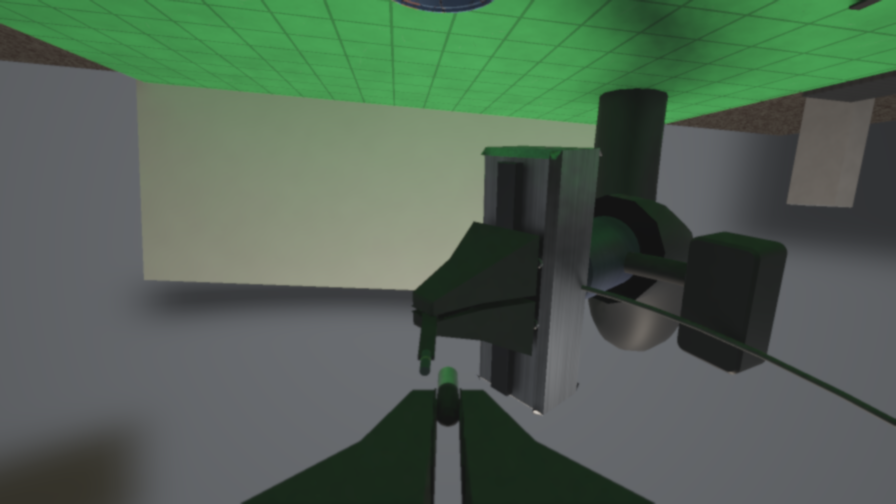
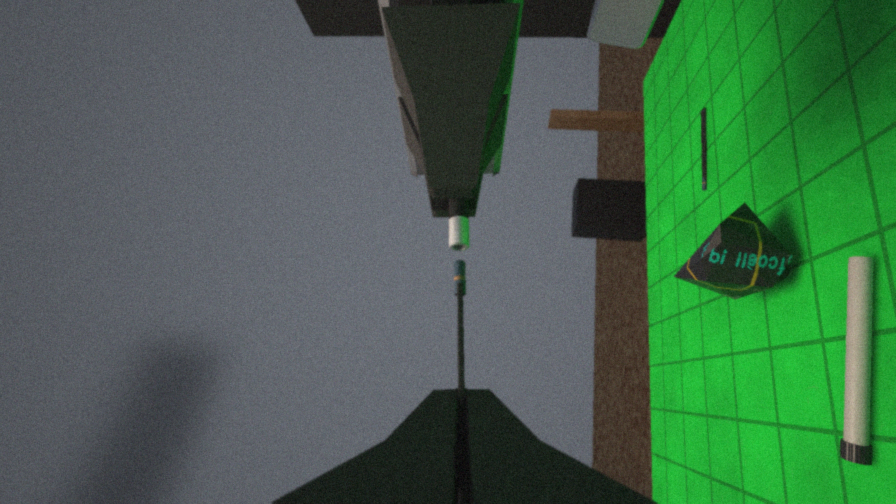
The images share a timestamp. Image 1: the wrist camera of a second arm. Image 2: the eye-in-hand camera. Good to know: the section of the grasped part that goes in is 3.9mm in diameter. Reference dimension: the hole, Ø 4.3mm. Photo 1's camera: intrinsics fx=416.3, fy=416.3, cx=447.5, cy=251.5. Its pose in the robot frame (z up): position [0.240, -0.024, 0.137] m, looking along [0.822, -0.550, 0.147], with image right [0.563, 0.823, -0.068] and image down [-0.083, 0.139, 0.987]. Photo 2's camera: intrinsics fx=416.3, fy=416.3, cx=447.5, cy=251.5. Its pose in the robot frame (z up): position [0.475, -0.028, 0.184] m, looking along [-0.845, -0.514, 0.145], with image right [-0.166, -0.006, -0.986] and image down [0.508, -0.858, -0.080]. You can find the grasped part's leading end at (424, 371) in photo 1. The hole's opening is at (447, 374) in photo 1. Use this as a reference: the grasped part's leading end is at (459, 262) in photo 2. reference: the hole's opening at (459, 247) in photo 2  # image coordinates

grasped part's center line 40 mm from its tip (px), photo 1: (429, 321)
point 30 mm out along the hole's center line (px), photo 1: (447, 334)
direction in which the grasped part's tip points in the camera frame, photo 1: [0.00, 0.28, -0.96]
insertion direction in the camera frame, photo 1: [0.00, 0.28, -0.96]
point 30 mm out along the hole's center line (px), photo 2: (460, 336)
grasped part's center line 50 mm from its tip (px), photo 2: (461, 414)
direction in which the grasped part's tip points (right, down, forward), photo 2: [0.00, -0.91, 0.41]
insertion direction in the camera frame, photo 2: [0.00, -0.91, 0.41]
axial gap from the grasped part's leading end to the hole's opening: 1.8 mm
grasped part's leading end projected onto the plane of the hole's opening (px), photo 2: (459, 257)
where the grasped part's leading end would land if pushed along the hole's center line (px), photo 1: (424, 374)

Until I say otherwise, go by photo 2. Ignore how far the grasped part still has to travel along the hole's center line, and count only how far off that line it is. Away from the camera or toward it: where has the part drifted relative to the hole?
Away from it

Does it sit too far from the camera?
Yes.
